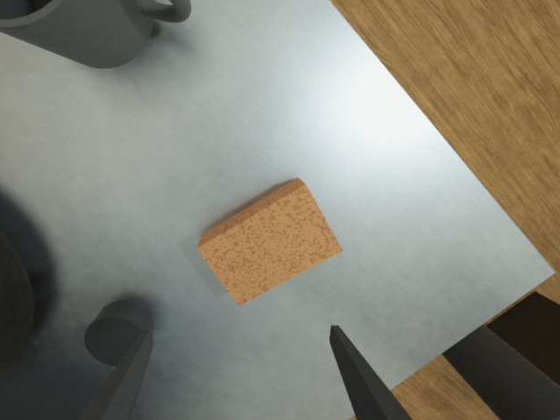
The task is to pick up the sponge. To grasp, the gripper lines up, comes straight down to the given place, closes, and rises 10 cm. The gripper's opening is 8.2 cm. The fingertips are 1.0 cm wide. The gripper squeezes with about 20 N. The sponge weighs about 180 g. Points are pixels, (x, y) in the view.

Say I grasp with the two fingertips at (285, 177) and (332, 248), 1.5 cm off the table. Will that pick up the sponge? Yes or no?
Yes
